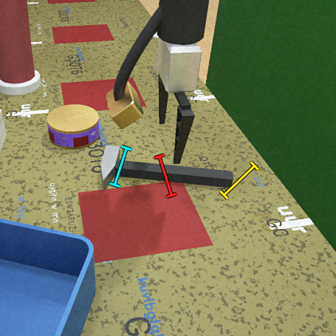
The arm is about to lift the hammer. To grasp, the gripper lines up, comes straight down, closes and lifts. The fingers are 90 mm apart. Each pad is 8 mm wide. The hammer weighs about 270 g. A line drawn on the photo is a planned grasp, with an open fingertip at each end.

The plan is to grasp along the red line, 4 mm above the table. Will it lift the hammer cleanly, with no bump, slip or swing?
No
